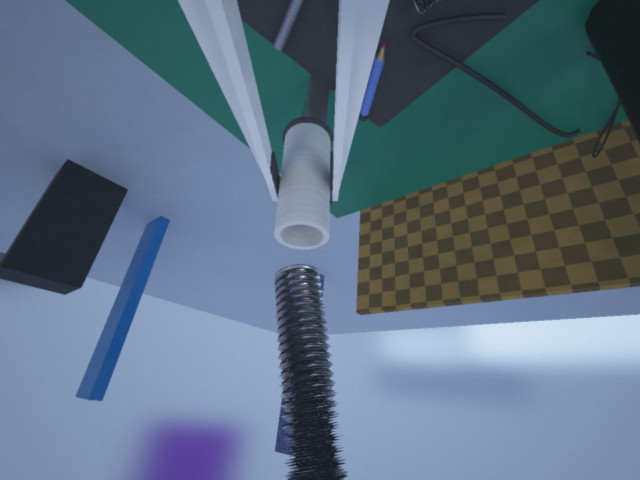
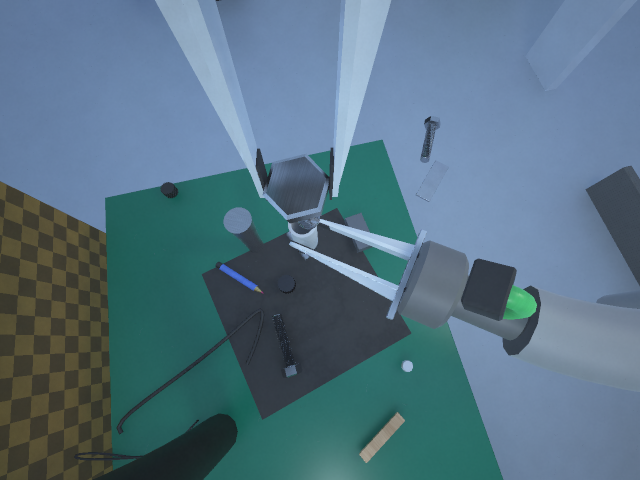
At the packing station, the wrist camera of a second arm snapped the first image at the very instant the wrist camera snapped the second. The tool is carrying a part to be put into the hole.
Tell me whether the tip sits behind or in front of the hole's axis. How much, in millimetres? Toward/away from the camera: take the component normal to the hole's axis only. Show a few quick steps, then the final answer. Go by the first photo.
The first photo: tip at [296, 274], hole at [301, 236]
The second photo: tip at [308, 218], hole at [302, 223]
Let g be the gap along the axis, d the offset away from the first photo's camera, and s the offset to the right in the first photo
s ≈ -1.2 mm
In the first photo it looks 16.5 mm out along the axis: 0.86 g + 0.51 d = 16.5
In the second photo it looks 6.5 mm across the axis (right is positive): -0.72 d - 0.69 s = 6.5
Solving: g = 23.9 mm, d = -7.9 mm
Answer: In front, 7.9 mm
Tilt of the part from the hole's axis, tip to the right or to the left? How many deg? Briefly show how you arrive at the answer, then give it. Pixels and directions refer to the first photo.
Tip at [296, 274]
50 mm back along its center line: [309, 403]
If it were straight, that would be at [288, 405]
The difference has a component of 21.1 px to the right
At about 2.89 px/mm, that's 21.1 / 2.89 = 7.3 mm
Its rear end leans asin(7.3 / 50) = 8° that way, so its tip points to the left
Answer: Left, 8 degrees
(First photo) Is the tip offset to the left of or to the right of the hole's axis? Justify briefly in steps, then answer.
Tip at [296, 274], hole at [301, 236]
Gap along the axis ≈ 23.9 mm
Pushed straight in, it lands at [300, 227]
Its miss has a component of 2.4 px to the left
Scale that way ≈ 2.09 px/mm
Offset = 2.4 / 2.09 = 1.1 mm
Answer: Left
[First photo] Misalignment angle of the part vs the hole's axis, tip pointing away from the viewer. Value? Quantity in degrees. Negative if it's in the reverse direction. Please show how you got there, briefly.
If it were straight, the part would be seen about 67° from end-on
It's seen about 63° from end-on
Its rear end leans 67 - 63 = 4° toward the viewer, so its tip points away from the viewer
Answer: 4
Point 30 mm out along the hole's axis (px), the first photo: [298, 294]
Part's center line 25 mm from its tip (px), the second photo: [306, 213]
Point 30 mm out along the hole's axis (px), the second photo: [299, 212]
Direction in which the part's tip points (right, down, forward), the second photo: [0.01, 0.06, 1.00]
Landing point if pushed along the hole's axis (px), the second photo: [310, 226]
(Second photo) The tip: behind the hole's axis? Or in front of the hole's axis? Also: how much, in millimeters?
In front, 4.4 mm
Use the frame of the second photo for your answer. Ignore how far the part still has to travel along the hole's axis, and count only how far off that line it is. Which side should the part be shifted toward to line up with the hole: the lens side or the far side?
the far side
